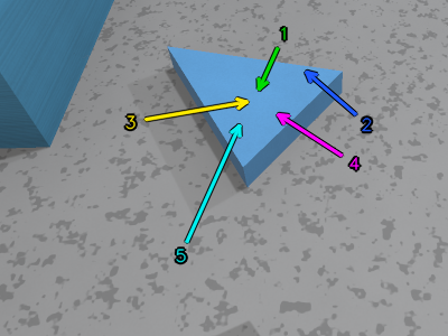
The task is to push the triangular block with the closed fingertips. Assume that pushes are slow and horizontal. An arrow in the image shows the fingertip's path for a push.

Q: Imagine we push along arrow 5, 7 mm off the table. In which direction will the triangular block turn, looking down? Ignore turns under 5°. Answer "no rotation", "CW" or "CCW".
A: CCW
